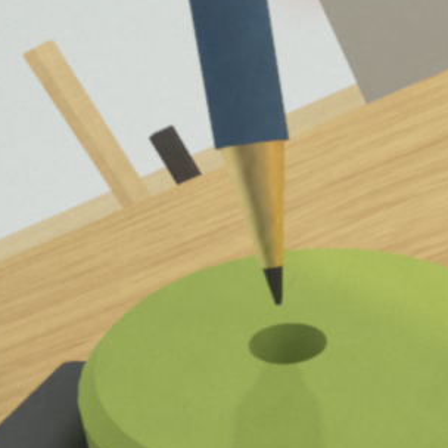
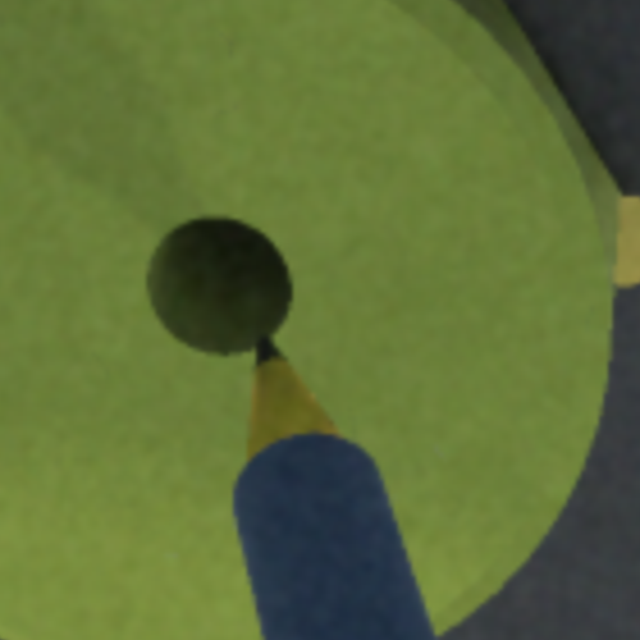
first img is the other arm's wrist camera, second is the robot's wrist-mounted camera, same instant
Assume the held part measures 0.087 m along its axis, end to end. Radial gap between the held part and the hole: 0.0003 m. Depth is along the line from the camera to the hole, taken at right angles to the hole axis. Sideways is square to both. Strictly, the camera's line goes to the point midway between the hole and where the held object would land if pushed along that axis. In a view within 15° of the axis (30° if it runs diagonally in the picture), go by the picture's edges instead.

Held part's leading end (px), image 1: (278, 304)
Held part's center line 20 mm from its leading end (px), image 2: (309, 500)

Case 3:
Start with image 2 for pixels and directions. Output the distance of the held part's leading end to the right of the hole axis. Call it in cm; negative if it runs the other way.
0.42

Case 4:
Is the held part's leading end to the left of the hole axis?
No
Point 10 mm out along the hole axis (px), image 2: (192, 331)
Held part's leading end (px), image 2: (264, 341)
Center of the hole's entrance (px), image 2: (219, 286)

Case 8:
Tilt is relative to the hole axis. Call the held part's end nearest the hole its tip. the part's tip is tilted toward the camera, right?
yes
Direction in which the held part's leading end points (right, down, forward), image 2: [-0.30, -0.54, 0.79]
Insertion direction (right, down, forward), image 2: [-0.03, -0.38, 0.92]
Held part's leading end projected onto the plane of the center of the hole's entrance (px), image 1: (280, 325)
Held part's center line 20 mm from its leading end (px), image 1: (252, 142)
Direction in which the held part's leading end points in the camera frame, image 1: [0.13, 0.97, 0.20]
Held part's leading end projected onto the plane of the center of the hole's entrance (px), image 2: (271, 327)

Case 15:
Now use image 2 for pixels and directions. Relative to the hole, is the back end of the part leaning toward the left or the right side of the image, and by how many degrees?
Toward the right side, 19.3 degrees

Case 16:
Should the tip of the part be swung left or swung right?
It should be swung right.

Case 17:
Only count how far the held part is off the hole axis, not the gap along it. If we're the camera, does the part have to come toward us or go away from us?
toward us

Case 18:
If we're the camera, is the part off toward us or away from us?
away from us
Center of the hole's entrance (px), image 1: (288, 342)
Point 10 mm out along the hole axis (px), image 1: (282, 269)

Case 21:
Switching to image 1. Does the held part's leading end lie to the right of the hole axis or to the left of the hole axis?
Left

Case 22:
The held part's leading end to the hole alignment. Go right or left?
Right
